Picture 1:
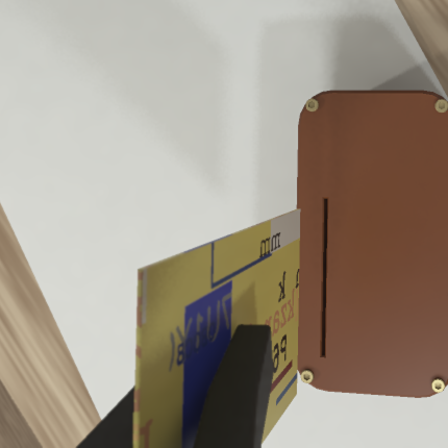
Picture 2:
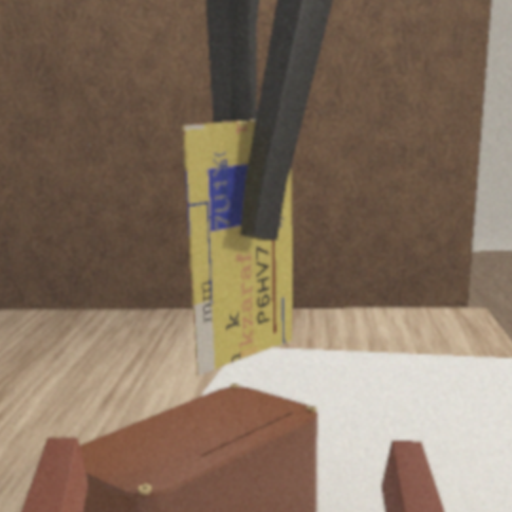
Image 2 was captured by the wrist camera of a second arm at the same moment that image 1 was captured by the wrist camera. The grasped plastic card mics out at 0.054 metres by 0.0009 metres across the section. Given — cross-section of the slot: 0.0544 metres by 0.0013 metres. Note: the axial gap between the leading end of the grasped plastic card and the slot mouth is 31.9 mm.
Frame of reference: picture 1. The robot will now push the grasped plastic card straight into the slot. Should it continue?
Yes. It's lined up and straight, so slide it straight in.
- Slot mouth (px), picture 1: (324, 277)
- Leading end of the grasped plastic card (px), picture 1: (297, 300)
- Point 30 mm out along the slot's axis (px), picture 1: (299, 299)
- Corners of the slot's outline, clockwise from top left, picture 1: (323, 201), (327, 201), (324, 353), (321, 353)
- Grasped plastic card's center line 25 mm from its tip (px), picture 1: (268, 326)
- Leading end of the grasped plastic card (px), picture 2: (247, 357)
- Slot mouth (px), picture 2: (249, 432)
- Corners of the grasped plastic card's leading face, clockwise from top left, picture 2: (199, 374), (288, 341), (290, 341), (201, 374)
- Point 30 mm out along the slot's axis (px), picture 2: (247, 361)
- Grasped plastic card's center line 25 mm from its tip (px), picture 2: (245, 293)
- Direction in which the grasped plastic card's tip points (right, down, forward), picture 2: [0.03, 0.93, 0.36]
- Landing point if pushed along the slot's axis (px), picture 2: (249, 432)
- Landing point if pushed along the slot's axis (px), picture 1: (324, 277)
